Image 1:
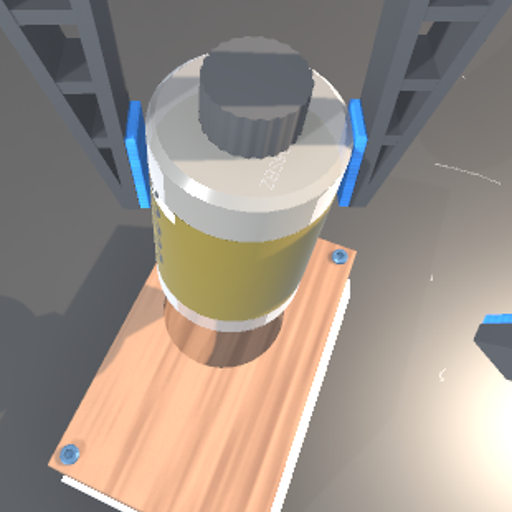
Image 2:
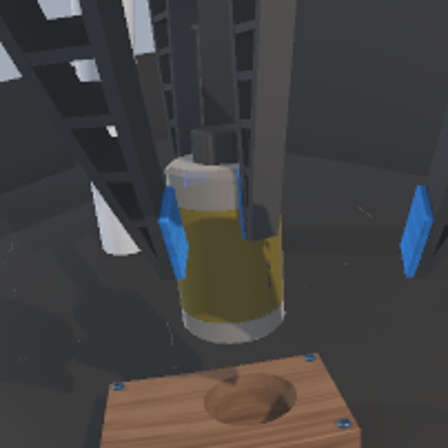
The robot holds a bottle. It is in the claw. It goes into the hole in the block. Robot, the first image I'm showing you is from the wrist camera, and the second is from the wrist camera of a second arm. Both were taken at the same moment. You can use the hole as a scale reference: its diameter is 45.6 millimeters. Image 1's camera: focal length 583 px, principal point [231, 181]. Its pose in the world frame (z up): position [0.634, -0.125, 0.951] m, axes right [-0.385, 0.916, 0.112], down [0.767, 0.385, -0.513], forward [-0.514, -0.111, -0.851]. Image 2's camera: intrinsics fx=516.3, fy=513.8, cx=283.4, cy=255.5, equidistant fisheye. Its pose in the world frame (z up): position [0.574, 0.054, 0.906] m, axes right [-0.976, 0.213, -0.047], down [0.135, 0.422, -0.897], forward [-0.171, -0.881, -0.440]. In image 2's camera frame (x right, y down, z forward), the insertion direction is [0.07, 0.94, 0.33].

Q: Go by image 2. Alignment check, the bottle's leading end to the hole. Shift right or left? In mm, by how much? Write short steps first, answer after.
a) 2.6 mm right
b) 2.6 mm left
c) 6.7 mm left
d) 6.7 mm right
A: Leading end at [234, 319], hole at [250, 397]
Gap along the axis ≈ 44.9 mm
Pushed straight in, it lands at [245, 402]
Its miss has a component of 5.5 px left
Scale that way ≈ 2.08 px/mm
Offset = 5.5 / 2.08 = 2.6 mm
Answer: a
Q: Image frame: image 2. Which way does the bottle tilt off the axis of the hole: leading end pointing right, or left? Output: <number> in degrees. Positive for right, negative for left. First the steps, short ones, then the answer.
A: Leading end at [234, 319]
50 mm back along its center line: [225, 210]
If it were straight, that would be at [221, 208]
The difference has a component of 3.8 px right
At about 2.48 px/mm, that's 3.8 / 2.48 = 1.5 mm
Its rear end leans asin(1.5 / 50) = 2° that way, so its leading end points left
Answer: -2
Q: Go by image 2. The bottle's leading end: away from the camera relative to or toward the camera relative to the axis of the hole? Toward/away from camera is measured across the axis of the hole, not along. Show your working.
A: Image 2: leading end at [234, 319], hole at [250, 397]
Image 1: leading end at [229, 265], hole at [223, 307]
Let g be the gap along the axis, d the offset away from image 2's camera, and s the offset to the right in image 2
s ≈ -2.7 mm
In image 2 it looks 34.8 mm out along the axis: 0.83 g + 0.56 d = 34.8
In image 1 it looks 2.2 mm across the axis (right is positive): -0.87 d + 0.49 s = 2.2
Solving: g = 44.7 mm, d = -4.0 mm
Answer: toward
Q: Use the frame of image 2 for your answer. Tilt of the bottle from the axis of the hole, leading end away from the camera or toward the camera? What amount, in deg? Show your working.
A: If it were straight, the bottle would be seen about 64° from end-on
It's seen about 61° from end-on
Its rear end leans 64 - 61 = 3° toward the camera, so its leading end points away from the camera
Answer: away, 3°
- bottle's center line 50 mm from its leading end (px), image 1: [242, 173]
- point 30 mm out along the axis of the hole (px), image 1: [222, 273]
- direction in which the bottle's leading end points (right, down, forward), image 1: [-0.07, 0.56, 0.83]
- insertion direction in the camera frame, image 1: [0.00, 0.56, 0.83]
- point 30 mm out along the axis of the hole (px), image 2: [243, 344]
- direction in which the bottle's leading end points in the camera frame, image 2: [0.03, 0.92, 0.38]
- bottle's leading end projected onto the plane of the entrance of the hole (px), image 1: [229, 317]
